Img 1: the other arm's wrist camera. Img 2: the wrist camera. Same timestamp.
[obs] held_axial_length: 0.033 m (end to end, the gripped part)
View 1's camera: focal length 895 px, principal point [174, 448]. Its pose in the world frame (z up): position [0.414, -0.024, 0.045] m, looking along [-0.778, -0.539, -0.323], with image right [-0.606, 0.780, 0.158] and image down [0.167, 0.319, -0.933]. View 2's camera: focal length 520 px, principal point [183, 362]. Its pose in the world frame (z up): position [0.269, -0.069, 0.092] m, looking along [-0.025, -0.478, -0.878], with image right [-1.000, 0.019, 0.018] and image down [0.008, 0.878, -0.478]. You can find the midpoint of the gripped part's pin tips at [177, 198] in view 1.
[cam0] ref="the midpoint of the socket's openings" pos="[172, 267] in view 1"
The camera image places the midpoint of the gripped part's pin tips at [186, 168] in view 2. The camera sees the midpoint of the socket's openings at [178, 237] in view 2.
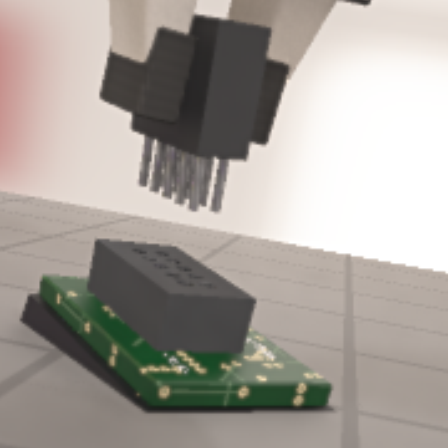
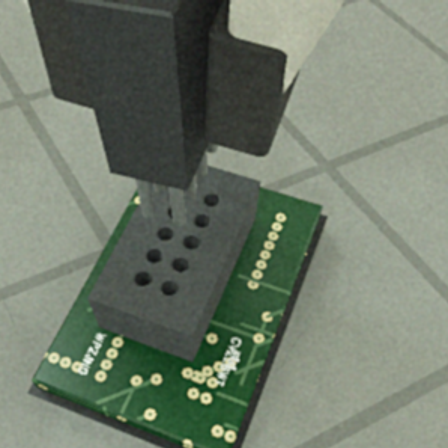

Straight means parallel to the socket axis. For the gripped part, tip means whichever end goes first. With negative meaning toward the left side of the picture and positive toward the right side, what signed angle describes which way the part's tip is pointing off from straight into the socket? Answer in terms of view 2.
+2°
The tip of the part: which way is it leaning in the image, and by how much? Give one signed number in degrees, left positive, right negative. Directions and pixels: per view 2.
-2°
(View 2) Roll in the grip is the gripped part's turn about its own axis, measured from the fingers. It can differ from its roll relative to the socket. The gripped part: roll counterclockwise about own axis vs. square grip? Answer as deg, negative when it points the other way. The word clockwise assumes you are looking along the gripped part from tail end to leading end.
0
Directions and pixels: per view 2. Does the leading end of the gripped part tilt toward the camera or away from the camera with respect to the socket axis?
Toward
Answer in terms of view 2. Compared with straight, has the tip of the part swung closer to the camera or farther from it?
closer
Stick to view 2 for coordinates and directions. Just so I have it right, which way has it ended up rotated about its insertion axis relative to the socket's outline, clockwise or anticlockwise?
Anticlockwise
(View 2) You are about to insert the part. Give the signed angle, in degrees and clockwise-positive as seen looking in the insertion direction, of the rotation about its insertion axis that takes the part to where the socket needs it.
+3°
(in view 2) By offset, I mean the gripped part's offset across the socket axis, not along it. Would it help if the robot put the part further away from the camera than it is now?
No
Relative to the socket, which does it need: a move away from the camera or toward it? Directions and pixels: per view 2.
toward
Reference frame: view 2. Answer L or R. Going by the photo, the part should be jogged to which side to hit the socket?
L
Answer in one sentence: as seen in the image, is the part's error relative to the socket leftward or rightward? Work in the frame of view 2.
Its error is rightward.
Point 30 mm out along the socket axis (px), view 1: [206, 113]
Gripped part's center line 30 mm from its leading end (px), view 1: [204, 35]
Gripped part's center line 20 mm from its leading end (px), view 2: [176, 49]
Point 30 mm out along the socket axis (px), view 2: [169, 95]
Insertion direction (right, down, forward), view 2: [0.03, 0.38, 0.93]
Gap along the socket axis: 13.0 mm
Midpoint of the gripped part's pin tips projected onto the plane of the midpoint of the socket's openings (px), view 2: [188, 219]
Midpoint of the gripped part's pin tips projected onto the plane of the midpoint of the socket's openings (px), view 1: [164, 261]
